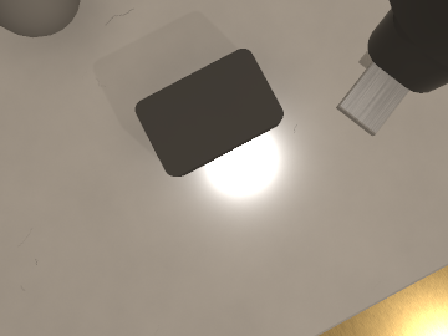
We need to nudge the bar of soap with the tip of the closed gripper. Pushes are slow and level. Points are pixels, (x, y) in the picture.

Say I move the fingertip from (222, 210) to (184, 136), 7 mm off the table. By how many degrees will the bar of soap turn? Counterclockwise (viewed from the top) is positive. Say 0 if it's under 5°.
-31
